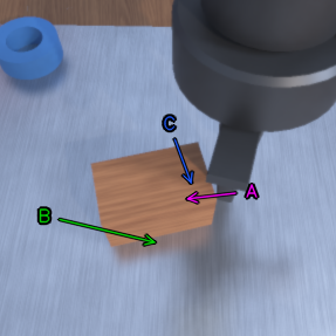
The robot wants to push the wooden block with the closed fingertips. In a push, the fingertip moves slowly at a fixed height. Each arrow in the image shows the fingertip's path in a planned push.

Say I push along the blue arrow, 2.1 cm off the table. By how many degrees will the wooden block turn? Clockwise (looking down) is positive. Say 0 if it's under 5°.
34
